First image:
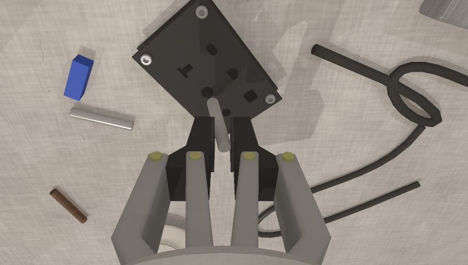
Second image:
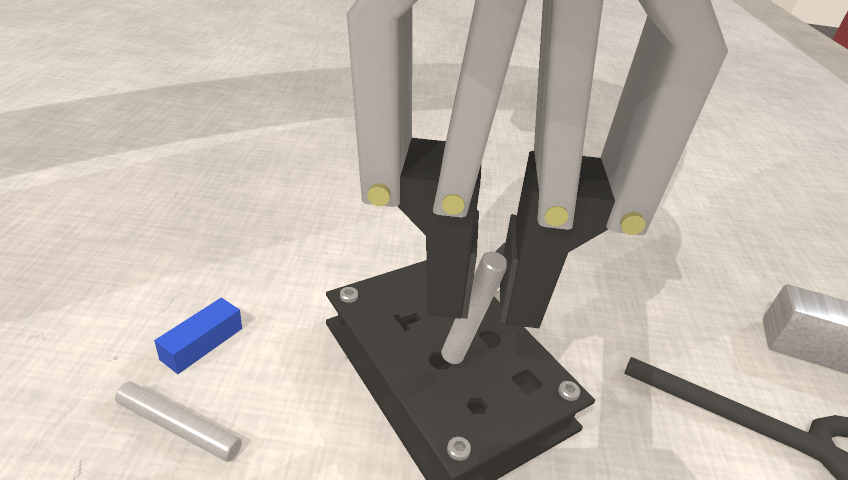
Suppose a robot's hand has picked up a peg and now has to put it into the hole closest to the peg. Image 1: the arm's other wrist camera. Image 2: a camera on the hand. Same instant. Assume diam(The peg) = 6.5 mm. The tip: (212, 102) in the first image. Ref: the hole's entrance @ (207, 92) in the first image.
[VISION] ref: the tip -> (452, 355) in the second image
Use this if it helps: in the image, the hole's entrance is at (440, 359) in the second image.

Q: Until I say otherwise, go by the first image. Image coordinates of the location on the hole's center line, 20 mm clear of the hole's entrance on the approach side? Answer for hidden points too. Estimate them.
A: (207, 110)
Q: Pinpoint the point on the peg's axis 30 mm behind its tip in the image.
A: (221, 136)
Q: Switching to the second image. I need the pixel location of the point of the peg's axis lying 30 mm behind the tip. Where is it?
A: (484, 283)
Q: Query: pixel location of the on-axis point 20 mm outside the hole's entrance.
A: (449, 310)
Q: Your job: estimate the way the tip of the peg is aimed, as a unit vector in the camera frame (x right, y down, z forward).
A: [-0.24, 0.72, 0.65]
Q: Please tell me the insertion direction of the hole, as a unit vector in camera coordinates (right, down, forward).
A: [-0.11, 0.79, 0.60]
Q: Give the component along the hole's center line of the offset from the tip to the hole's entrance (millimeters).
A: 6.1 mm
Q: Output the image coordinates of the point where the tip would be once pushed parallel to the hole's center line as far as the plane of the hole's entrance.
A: (449, 369)
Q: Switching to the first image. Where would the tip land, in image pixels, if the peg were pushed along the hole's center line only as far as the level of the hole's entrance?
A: (212, 96)
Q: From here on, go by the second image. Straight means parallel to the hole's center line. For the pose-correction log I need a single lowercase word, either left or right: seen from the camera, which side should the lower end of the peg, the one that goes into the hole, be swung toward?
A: right
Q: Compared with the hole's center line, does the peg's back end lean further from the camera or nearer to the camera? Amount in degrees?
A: nearer, 3.5°
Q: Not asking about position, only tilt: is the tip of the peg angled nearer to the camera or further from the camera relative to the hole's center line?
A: further
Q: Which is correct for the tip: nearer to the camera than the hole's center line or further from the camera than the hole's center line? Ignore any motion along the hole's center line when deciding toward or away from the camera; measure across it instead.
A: nearer
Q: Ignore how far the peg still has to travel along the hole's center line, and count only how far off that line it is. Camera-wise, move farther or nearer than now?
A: Farther
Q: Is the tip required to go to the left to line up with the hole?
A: yes
